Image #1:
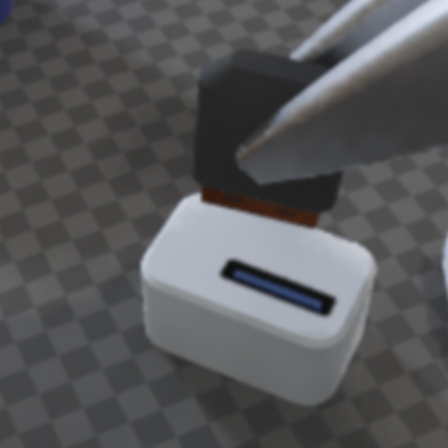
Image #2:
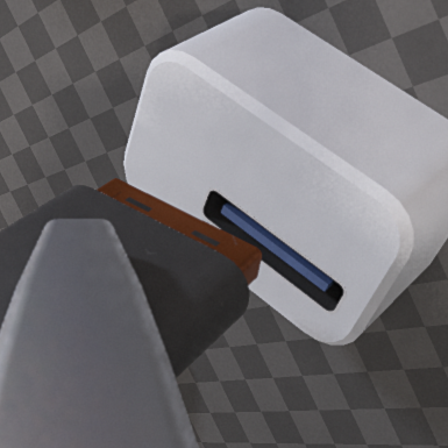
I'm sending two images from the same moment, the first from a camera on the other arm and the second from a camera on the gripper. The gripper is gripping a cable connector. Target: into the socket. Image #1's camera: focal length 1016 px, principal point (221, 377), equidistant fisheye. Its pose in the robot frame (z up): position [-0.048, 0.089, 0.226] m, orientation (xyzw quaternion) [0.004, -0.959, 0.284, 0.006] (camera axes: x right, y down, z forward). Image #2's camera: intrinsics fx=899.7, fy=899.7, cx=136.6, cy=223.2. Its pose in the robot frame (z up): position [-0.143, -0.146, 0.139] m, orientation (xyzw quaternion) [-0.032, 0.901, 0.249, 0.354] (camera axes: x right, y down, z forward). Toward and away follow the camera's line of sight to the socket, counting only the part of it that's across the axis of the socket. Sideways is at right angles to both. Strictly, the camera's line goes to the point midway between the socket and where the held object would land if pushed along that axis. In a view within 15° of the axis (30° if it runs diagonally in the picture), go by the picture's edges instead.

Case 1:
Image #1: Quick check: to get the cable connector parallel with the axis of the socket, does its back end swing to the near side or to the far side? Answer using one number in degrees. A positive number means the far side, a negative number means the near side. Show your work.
If it were straight, the cable connector would be seen about 43° from end-on
It's seen about 44° from end-on
Its back end leans 44 - 43 = 1° to the far side, so its tip points to the near side
So: -1
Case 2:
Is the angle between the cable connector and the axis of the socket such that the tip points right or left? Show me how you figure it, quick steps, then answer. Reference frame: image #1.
Tip at (260, 207)
30 mm back along its center line: (275, 115)
If it were straight, that would be at (265, 116)
The difference has a component of 9.0 px right
At about 4.55 px/mm, that's 9.0 / 4.55 = 2.0 mm
Its back end leans asin(2.0 / 30) = 4° that way, so its tip points left
So: Left
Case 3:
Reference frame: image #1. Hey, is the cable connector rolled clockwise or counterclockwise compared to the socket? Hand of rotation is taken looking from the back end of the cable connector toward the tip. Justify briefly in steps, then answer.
Across its tip, its midline runs from (202, 194) to (318, 222)
Matched to the socket, that would run from (206, 186) to (315, 230)
So it's rolled about 11° counterclockwise
So: Counterclockwise
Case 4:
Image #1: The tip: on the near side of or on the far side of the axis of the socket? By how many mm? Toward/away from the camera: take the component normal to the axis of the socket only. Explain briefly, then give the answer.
Image #1: tip at (260, 207), socket at (277, 287)
Image #2: tip at (182, 226), socket at (270, 249)
Let g be the gap along the axis, d the offset away from image #1's camera, and s the offset to the right in image #1
s ≈ -5.9 mm
In image #1 it looks 18.7 mm out along the axis: 0.62 g + 0.79 d + 0.01 s = 18.7
In image #2 it looks 8.5 mm out along the axis: 0.71 g - 0.54 d - 0.45 s = 8.5
Solving: g = 16.5 mm, d = 10.8 mm
So: Far side, 10.8 mm
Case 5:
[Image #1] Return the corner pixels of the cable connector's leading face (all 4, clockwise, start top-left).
(205, 185), (320, 213), (316, 231), (198, 202)
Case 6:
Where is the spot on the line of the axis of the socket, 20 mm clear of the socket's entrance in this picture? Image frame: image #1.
(282, 234)
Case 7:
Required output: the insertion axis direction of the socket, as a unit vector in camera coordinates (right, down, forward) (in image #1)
[-0.01, 0.54, 0.84]
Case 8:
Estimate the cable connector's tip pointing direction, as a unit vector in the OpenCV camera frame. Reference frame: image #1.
[-0.08, 0.55, 0.83]
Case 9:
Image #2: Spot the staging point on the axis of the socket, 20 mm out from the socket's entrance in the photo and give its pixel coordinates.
(200, 305)
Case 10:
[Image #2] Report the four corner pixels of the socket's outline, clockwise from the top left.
(211, 187), (346, 289), (331, 314), (201, 213)
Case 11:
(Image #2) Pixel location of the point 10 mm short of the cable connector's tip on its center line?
(145, 254)
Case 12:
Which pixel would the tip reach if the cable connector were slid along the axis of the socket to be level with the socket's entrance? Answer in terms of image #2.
(243, 185)
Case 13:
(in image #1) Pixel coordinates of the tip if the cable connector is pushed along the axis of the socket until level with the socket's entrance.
(257, 251)
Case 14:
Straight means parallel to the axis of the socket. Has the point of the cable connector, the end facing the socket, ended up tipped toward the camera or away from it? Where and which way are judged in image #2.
Away from it
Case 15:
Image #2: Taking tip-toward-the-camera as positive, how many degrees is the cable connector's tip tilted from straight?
-3 degrees
